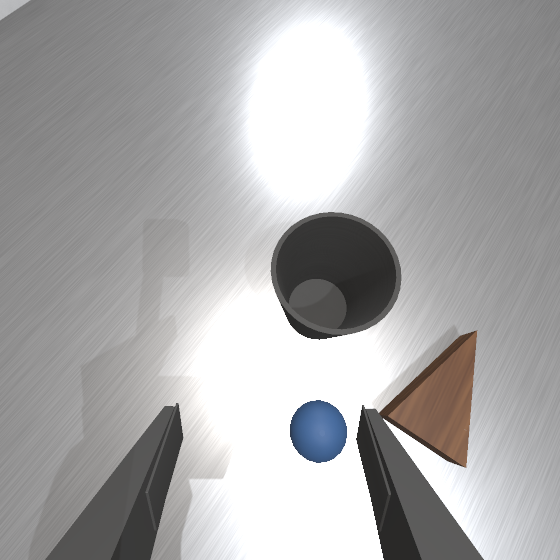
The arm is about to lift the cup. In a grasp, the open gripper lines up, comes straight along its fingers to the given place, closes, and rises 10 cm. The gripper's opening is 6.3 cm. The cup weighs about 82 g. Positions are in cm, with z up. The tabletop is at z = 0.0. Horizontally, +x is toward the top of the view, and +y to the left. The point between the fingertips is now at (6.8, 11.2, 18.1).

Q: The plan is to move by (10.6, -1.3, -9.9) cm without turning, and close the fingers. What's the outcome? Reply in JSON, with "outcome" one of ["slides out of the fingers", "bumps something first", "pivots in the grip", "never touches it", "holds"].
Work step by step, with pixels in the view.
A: Open fingertips: (247, 255) and (333, 257)
Their height above the table: 8.2 cm
Way in: clear.
The fingers overlap it by 3.3 cm from their tips.
Width at the pads: 1.1 cm
Once gripped, the pads press on it about 15° from head-on.
Weight: about 82 g
Center of mass: (324, 292)
The pads can hold that.
Answer: {"outcome": "holds"}

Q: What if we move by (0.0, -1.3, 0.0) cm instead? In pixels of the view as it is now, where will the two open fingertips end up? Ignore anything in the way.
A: (217, 420) and (394, 422)

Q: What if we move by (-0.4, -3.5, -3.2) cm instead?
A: (279, 425) and (421, 426)

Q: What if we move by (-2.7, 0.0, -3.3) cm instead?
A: (194, 485) and (344, 486)

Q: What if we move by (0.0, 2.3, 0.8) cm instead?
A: (104, 422) and (294, 424)

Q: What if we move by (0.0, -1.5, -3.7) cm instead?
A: (233, 415) and (370, 417)

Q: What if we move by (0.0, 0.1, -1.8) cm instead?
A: (189, 417) and (344, 419)
